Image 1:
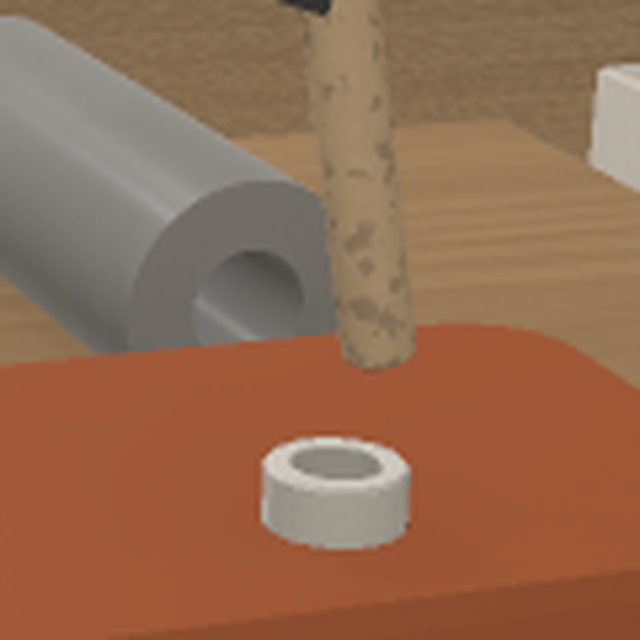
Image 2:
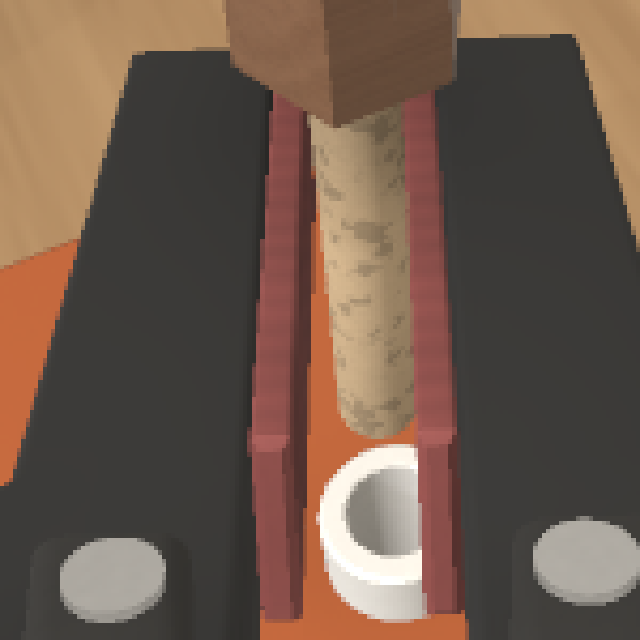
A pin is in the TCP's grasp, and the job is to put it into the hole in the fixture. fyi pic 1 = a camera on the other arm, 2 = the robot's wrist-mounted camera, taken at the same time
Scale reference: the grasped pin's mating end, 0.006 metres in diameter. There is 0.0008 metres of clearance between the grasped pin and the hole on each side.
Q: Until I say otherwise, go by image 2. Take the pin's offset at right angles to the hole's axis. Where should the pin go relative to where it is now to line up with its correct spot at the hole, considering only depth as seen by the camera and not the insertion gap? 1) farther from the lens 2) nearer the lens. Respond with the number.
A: 2
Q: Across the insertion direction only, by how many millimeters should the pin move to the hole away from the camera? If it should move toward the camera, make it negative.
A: -2.9 mm
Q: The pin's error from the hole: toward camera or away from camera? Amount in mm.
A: Away from camera, 2.9 mm.
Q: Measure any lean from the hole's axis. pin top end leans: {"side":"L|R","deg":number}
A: {"side":"R","deg":2}
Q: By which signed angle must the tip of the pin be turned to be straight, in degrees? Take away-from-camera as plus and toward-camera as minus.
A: -10°
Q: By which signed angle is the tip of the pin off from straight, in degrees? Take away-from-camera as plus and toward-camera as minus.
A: +10°
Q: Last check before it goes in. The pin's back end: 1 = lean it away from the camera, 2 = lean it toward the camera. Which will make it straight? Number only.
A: 1
